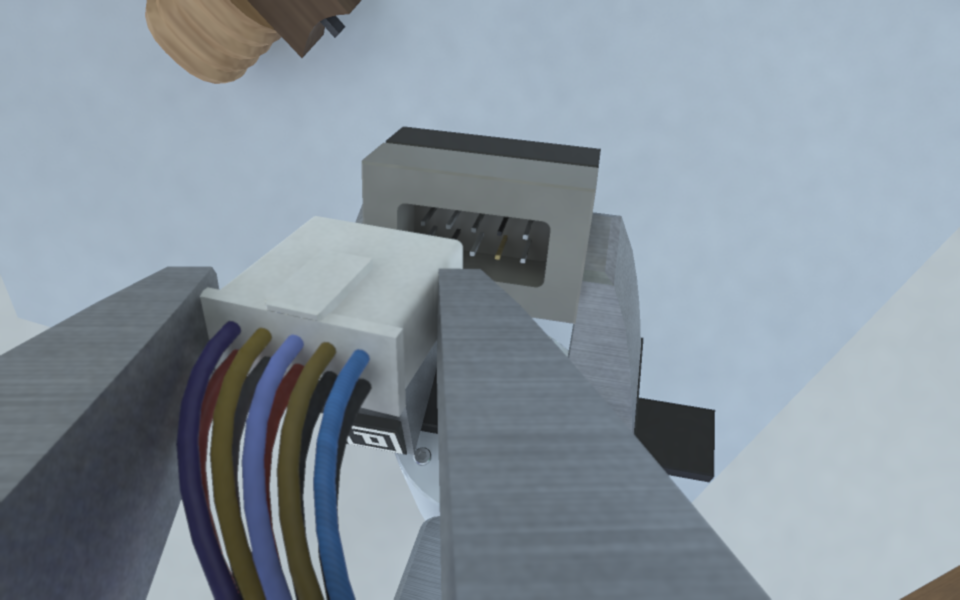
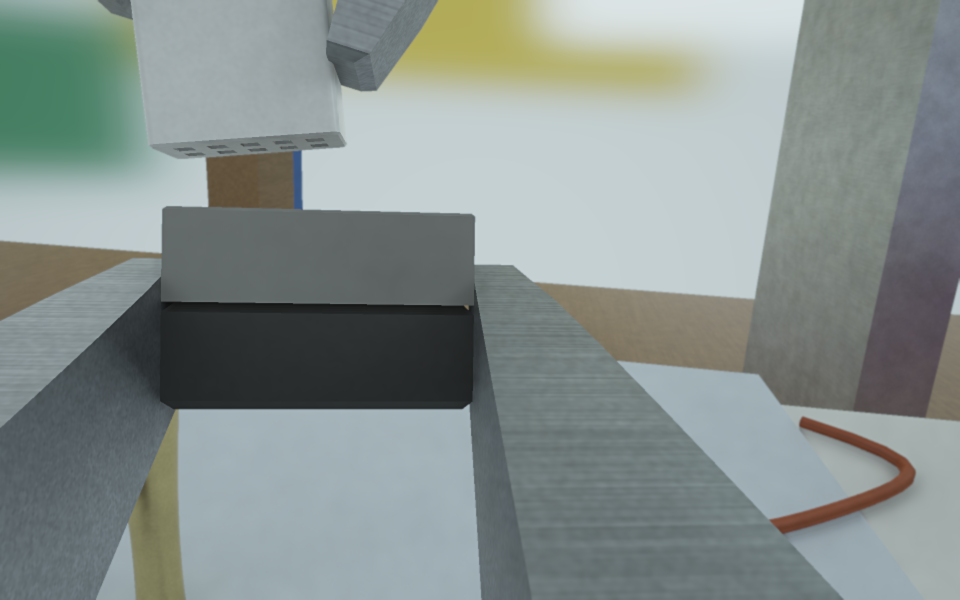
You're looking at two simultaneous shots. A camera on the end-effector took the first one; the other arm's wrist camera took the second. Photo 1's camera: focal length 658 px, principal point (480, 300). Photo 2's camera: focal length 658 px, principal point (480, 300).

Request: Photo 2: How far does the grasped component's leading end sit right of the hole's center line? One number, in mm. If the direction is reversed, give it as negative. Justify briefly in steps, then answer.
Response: Leading end at (254, 147), hole at (335, 220)
Gap along the axis ≈ 9.6 mm
Pushed straight in, it lands at (253, 218)
Its miss has a component of 81.6 px left
Scale that way ≈ 7.65 px/mm
Offset = 81.6 / 7.65 = 10.7 mm
Final answer: -10.7
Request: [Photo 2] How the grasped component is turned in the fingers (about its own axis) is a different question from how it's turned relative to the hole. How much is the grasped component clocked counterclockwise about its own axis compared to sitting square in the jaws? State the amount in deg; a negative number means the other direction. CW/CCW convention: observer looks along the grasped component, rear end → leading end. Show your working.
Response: Across its leading end, its midline runs from (162, 153) to (344, 140)
Square in the fingers, that would run from (163, 154) to (343, 140)
So it's rolled about 1° counterclockwise
Final answer: 1
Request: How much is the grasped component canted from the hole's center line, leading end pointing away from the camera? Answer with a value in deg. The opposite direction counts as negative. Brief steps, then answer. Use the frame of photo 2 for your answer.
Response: Leading end at (254, 147)
10 mm back along its center line: (245, 72)
If it were straight, that would be at (255, 73)
The difference has a component of 0.8 px towards the camera
At about 2.43 px/mm, that's 0.8 / 2.43 = 0.3 mm
Its rear end leans asin(0.3 / 10) = 2° that way, so its leading end points away from the camera
Final answer: 2
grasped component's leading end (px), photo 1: (386, 259)
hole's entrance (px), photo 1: (471, 245)
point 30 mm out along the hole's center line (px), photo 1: (421, 344)
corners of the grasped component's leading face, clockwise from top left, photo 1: (311, 214), (463, 240), (462, 305), (318, 277)
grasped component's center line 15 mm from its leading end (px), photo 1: (339, 311)
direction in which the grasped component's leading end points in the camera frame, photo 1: [0.30, -0.50, 0.81]
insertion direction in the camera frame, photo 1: [0.19, -0.47, 0.86]
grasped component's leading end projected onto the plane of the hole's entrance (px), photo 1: (405, 235)
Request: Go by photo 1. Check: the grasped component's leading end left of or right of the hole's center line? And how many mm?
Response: 10.9 mm left
